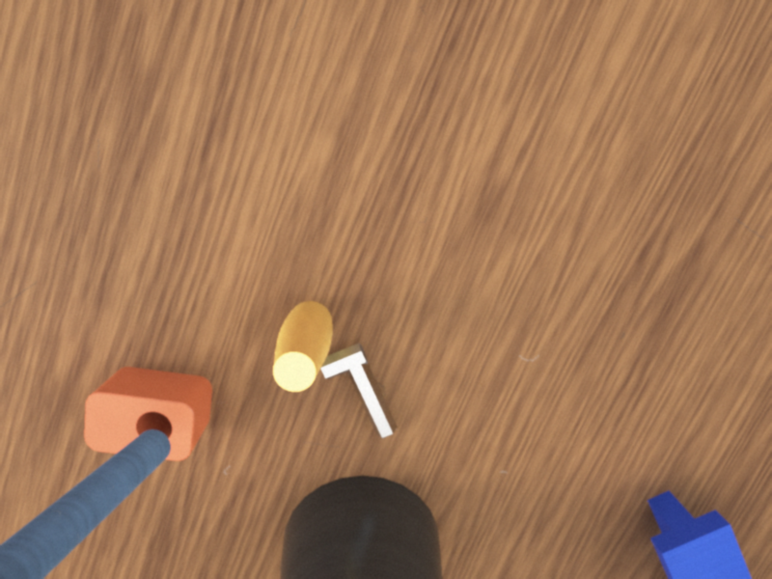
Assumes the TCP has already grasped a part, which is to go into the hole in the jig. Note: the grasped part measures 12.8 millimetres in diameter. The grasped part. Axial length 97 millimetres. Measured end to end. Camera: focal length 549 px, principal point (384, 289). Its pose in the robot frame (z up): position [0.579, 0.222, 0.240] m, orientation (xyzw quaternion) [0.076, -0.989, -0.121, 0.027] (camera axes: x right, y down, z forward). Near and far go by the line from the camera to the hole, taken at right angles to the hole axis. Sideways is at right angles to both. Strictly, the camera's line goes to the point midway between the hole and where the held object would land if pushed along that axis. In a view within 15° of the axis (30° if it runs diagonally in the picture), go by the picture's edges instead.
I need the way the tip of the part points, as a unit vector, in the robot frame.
[-0.08, 0.13, -0.99]
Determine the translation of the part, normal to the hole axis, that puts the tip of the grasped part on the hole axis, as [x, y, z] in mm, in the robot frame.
[5.5, 1.8, 0.0]
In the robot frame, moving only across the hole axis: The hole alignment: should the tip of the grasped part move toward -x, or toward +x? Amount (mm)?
+x, 5 mm
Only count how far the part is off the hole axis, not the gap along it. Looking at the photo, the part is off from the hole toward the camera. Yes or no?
Yes
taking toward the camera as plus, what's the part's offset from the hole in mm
+4 mm
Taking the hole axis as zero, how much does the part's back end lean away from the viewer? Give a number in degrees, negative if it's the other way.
-4
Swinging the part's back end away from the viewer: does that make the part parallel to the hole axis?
yes
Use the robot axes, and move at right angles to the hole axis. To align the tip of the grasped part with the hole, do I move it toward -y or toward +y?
+y
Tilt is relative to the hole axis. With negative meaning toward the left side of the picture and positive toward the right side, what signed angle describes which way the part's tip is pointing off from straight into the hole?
+8°
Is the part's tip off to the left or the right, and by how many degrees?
The right, 8°
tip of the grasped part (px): (153, 446)
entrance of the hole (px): (154, 427)
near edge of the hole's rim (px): (163, 414)
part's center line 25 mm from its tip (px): (118, 476)
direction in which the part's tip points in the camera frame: [0.03, -0.11, 0.99]
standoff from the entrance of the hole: 16 mm
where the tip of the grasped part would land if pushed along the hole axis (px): (168, 425)
